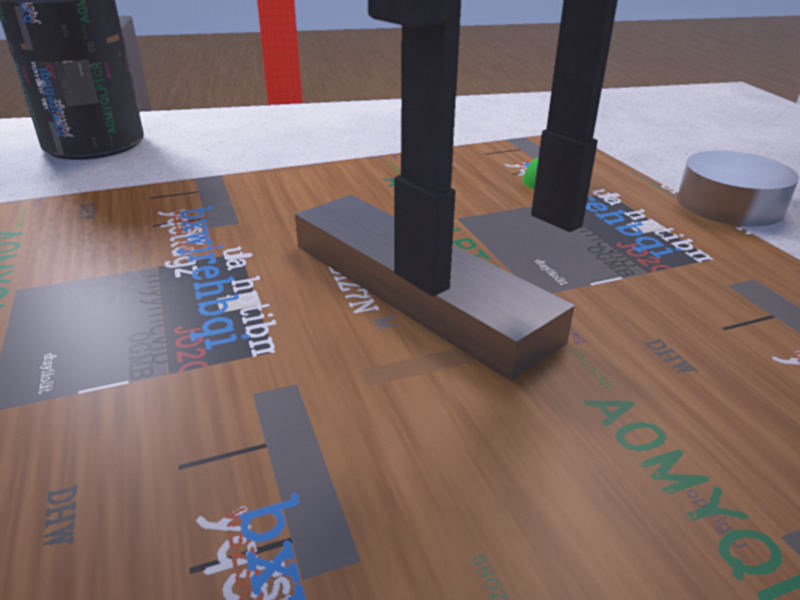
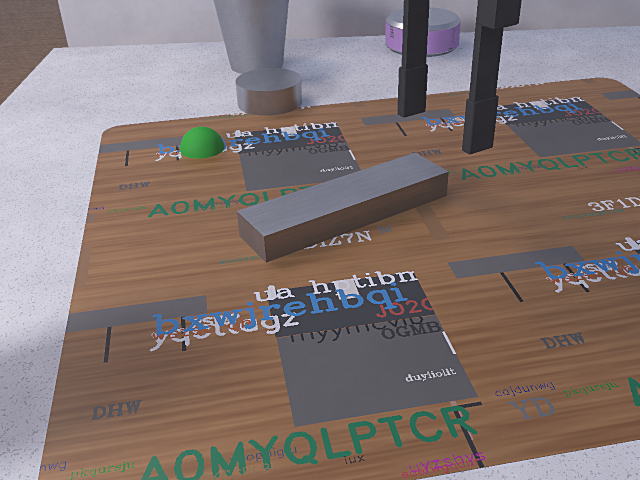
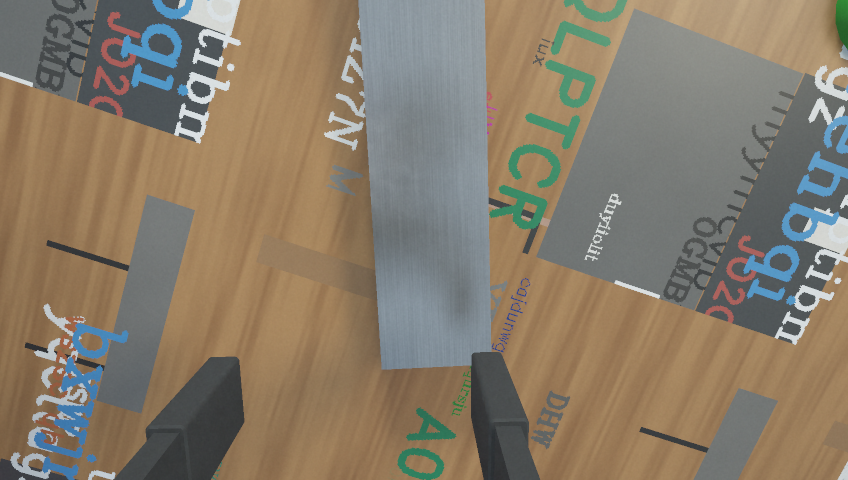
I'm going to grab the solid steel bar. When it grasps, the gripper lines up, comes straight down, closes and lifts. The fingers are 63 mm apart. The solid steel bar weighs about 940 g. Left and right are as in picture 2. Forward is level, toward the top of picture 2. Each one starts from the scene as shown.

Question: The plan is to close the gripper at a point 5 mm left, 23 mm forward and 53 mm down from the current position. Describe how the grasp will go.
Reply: It swings in the fingers, since they grip too far from its center of mass.

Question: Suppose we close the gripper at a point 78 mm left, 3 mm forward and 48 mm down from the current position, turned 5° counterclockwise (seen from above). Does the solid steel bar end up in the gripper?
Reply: No.
